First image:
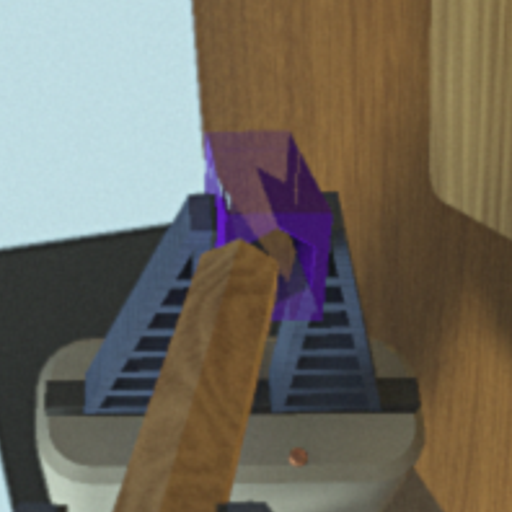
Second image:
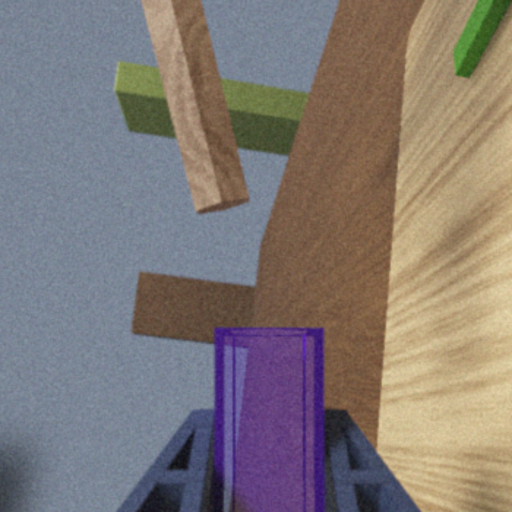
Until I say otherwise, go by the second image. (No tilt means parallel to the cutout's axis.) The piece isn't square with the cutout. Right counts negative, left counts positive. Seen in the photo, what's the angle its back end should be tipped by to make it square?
-14°

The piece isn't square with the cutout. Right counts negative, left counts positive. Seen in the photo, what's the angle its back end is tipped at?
14°

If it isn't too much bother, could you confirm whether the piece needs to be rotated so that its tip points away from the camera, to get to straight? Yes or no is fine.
No

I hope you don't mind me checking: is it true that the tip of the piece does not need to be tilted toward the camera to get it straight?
No

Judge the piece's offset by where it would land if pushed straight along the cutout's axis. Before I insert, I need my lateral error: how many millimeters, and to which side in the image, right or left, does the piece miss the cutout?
8.9 mm, left

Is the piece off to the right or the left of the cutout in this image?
The left

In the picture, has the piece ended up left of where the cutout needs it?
Yes

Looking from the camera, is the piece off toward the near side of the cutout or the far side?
Far side

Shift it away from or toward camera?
Toward

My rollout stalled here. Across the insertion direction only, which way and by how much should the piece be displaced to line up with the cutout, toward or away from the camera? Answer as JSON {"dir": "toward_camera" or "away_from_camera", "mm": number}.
{"dir": "toward_camera", "mm": 10.7}
